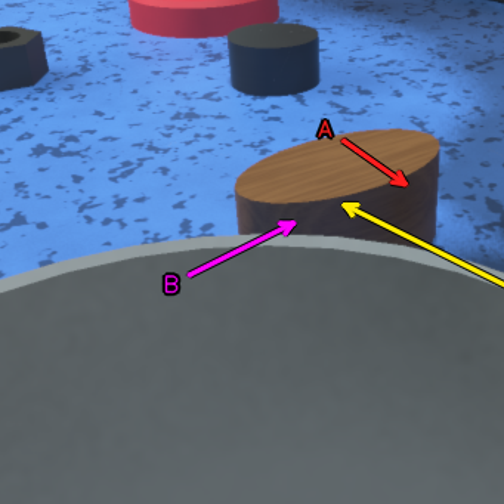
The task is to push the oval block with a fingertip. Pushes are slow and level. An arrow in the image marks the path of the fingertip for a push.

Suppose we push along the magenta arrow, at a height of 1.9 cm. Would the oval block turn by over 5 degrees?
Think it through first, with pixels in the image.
The push goes from [189, 274] to [293, 223].
In the image, it goes mostly right.
The center of mass is at [342, 208]. Projected to the push's height, it's at [342, 197].
The push's line passes through the center of mass.
Pushing right, through the center of mass, slides it with almost no turn.
Answer: No.
